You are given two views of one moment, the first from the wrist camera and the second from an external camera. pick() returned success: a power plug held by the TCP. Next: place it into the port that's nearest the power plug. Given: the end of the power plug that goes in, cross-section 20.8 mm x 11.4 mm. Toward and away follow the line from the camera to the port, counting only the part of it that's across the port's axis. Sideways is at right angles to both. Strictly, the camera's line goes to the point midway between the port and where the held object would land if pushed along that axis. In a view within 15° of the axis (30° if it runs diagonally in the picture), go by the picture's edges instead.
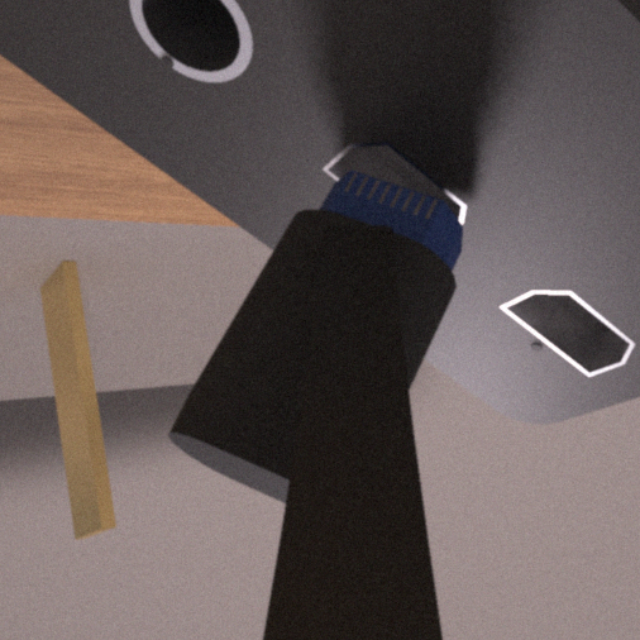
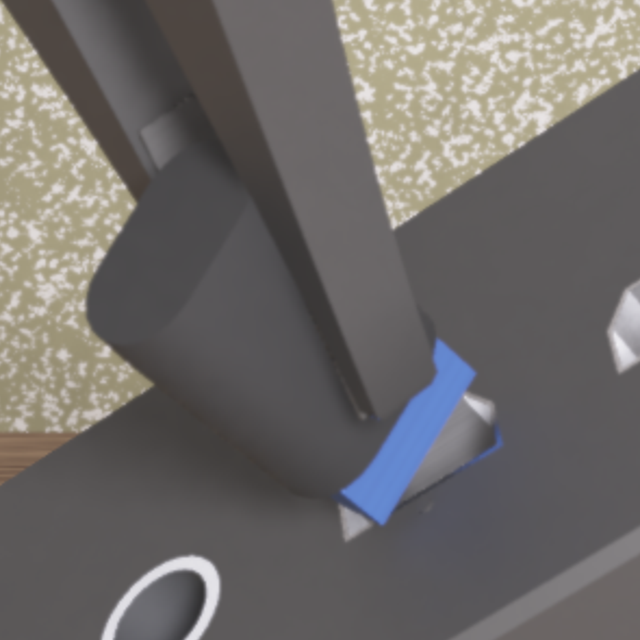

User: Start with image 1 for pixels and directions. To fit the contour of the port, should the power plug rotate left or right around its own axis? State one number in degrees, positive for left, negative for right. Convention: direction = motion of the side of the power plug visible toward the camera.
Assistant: -37
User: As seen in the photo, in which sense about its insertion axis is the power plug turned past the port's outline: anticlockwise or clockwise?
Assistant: anticlockwise
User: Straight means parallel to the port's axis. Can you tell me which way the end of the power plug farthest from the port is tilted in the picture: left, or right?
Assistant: Left
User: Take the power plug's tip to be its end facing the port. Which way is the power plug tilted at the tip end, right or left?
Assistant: Right
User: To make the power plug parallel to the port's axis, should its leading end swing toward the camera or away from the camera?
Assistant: Away
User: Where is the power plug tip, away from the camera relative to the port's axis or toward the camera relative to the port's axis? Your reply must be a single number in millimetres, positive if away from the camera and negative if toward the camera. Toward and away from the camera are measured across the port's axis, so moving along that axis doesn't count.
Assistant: -0.9
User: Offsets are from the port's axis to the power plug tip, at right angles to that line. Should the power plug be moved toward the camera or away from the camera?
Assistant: away from the camera
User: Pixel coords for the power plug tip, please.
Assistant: (398, 207)
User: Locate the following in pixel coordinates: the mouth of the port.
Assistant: (401, 194)
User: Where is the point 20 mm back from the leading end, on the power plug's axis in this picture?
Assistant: (340, 316)
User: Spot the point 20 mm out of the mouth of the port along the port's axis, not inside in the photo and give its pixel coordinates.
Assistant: (360, 292)
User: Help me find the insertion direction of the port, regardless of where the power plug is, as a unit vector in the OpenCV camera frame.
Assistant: [0.31, -0.77, 0.56]
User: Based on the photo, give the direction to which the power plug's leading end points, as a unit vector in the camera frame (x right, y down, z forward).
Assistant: [0.42, -0.82, 0.40]
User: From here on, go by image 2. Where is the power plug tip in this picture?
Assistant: (397, 435)
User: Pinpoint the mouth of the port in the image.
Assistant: (416, 458)
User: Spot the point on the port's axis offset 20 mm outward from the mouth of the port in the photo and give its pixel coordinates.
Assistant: (316, 354)
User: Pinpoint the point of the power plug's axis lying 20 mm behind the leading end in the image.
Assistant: (301, 354)
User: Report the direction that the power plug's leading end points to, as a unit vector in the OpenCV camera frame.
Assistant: [0.54, 0.42, 0.72]
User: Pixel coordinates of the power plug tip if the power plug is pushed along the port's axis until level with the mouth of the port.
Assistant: (415, 453)
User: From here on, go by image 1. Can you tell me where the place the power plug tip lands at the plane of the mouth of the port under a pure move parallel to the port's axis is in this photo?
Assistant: (405, 190)
